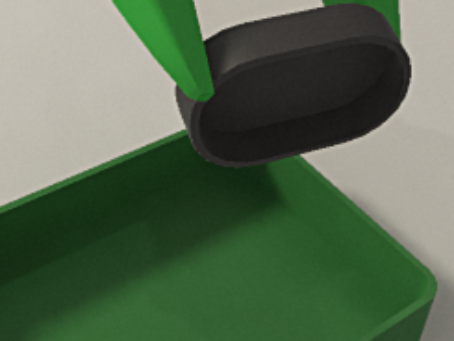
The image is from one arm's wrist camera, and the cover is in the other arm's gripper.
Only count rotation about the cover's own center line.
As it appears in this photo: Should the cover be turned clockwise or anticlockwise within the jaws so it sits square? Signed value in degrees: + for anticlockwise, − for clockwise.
-30
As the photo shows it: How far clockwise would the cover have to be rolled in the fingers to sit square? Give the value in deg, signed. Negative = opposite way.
30
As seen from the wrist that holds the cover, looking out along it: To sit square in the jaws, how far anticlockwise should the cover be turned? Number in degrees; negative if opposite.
30
